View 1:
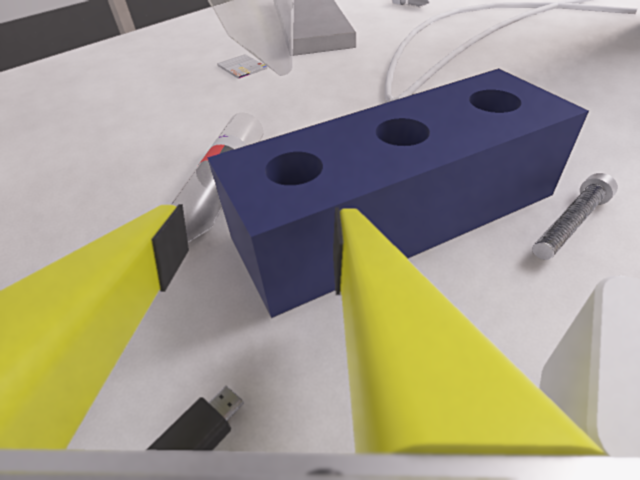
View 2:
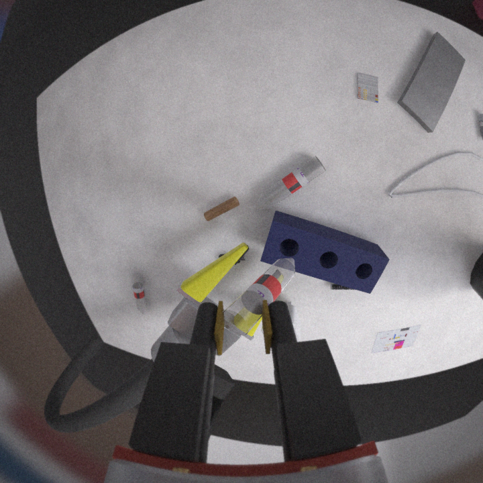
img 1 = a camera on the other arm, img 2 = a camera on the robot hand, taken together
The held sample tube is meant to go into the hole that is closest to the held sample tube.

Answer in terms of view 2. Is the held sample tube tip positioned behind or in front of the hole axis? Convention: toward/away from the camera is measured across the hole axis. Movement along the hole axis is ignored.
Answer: In front

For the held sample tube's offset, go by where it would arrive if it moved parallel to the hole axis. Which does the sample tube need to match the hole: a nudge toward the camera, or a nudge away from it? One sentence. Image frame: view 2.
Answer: It needs a nudge away from the camera.

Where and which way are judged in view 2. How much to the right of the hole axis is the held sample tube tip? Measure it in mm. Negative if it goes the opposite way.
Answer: +2.8

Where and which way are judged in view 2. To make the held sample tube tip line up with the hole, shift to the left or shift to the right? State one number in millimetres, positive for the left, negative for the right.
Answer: +2.8
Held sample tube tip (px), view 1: [284, 70]
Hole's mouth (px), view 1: [294, 167]
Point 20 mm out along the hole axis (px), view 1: [287, 112]
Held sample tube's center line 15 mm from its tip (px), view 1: [262, 22]
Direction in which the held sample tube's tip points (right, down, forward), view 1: [0.32, 0.48, 0.82]
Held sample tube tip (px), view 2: [291, 260]
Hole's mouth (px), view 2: [289, 247]
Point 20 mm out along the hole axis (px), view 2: [288, 256]
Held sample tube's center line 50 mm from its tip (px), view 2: [265, 290]
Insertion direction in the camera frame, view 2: [0.22, -0.39, 0.90]
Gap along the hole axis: 31.4 mm
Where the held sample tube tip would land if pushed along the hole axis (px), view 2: [292, 245]
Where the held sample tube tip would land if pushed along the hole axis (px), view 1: [295, 161]
